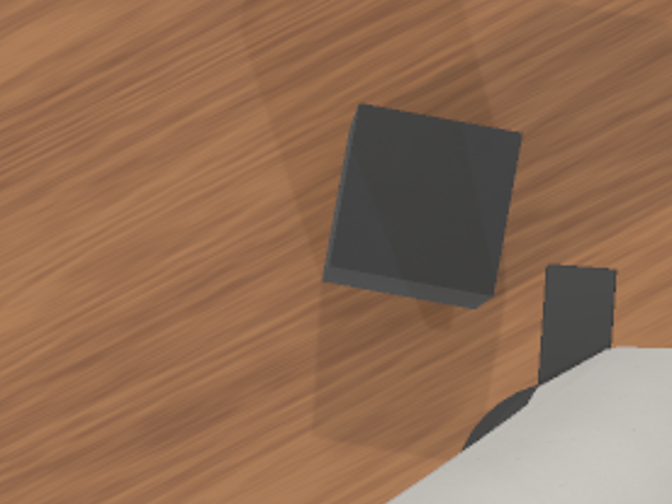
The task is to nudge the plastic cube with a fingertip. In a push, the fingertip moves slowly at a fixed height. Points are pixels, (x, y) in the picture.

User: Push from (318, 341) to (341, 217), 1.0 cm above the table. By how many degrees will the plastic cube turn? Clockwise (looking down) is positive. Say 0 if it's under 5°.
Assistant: 41
